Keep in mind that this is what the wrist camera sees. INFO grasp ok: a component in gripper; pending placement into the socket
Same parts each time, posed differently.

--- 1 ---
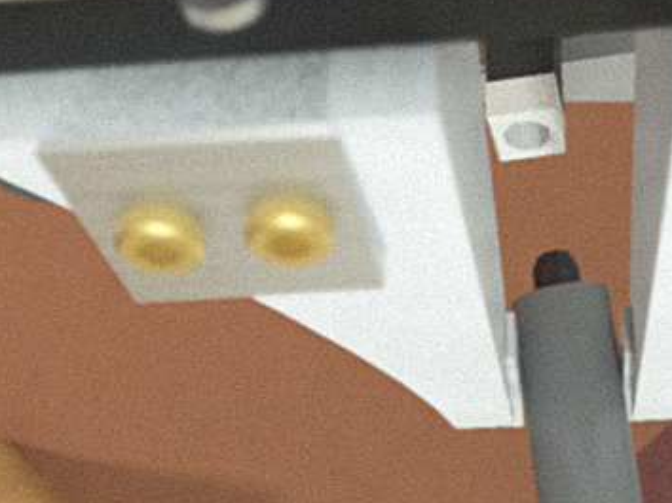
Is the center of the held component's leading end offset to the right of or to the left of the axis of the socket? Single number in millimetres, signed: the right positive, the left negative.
2.6
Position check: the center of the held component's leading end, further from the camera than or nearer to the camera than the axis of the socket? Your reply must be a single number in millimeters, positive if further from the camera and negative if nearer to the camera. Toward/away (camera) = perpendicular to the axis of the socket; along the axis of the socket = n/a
-7.7
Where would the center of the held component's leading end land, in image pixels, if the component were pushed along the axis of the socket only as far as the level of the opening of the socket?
[547, 94]
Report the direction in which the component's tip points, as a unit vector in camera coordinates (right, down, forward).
[-0.11, -0.96, 0.26]
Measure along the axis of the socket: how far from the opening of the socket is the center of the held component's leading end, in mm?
22.5 mm

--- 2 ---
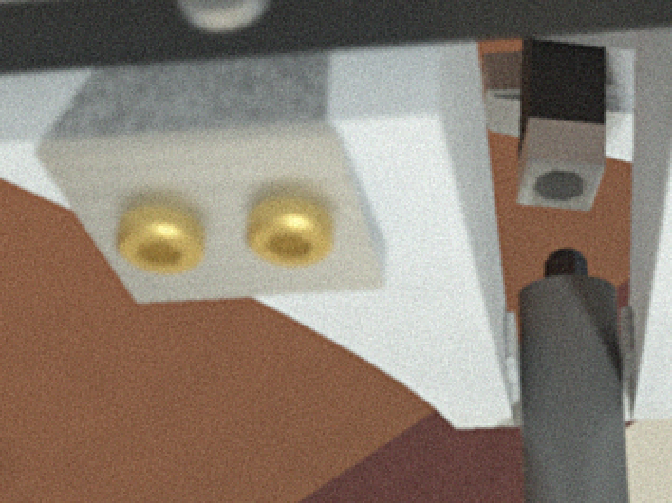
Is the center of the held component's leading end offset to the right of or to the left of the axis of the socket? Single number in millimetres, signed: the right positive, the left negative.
0.7
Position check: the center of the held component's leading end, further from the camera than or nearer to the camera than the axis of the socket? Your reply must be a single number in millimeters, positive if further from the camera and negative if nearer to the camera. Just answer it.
4.0
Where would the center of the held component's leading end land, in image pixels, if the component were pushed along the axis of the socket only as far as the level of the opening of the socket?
[566, 208]
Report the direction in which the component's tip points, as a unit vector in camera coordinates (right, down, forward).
[-0.01, -0.91, 0.42]
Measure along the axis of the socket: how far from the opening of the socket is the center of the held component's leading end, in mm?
6.4 mm

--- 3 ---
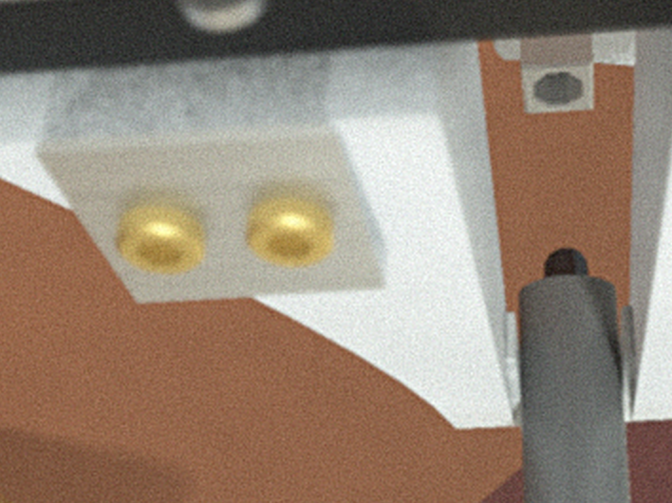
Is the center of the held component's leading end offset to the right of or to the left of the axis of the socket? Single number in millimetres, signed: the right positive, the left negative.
0.0
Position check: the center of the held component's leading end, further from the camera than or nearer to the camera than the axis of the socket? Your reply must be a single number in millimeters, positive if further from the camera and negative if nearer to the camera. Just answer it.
0.0
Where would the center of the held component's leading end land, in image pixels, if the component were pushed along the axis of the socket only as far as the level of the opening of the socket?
[557, 90]
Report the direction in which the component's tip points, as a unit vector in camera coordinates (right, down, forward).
[-0.01, -0.91, 0.42]
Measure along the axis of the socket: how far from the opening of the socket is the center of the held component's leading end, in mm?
23.7 mm

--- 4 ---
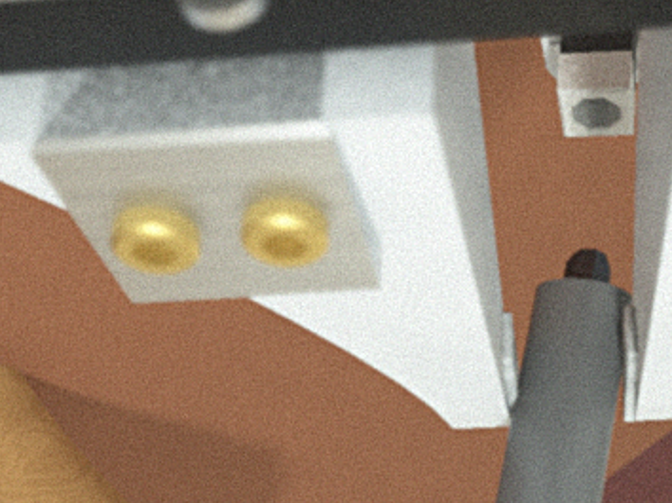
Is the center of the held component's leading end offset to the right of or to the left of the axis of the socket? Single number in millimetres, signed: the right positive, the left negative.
0.4
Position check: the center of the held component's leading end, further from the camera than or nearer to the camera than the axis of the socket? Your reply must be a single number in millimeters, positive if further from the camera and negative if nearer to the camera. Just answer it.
-1.8
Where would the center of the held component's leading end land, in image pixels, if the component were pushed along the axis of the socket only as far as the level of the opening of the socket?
[599, 105]
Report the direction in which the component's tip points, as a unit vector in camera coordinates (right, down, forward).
[0.19, -0.93, 0.32]
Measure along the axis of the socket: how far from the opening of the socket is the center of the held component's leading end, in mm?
20.8 mm

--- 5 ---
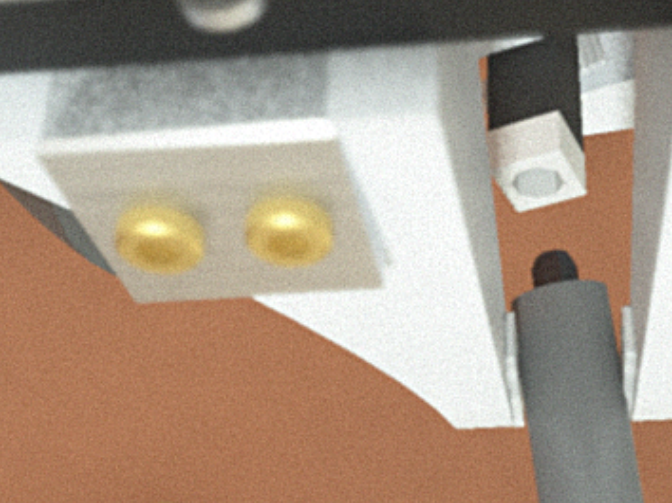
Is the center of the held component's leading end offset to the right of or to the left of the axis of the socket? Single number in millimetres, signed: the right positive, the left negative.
1.3
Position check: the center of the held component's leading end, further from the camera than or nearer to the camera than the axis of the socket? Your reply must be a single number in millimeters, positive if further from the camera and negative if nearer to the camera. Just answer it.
1.2
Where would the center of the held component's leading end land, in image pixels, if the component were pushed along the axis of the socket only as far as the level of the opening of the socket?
[549, 190]
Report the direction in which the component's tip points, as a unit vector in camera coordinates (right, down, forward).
[-0.12, -0.95, 0.30]
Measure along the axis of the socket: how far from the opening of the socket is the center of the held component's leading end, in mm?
8.9 mm

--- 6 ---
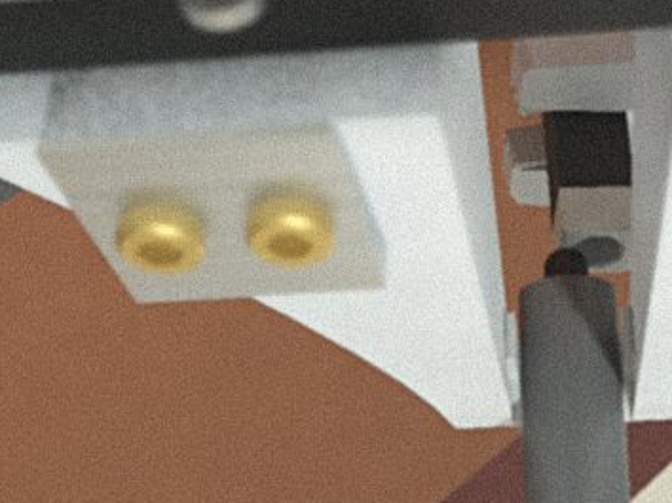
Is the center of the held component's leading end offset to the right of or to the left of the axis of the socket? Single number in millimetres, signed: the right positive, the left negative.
-3.6
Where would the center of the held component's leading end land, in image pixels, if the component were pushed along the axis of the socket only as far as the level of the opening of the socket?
[565, 254]
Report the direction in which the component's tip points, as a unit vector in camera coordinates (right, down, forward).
[-0.01, -0.91, 0.42]
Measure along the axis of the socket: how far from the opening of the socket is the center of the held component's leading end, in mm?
0.2 mm
